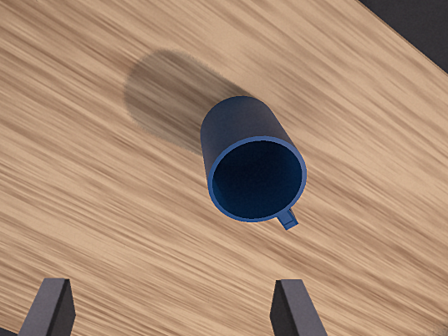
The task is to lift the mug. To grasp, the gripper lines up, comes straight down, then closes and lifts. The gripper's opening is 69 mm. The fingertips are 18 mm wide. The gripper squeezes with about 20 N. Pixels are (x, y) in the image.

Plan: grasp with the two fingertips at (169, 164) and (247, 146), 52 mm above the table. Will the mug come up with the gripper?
Yes.
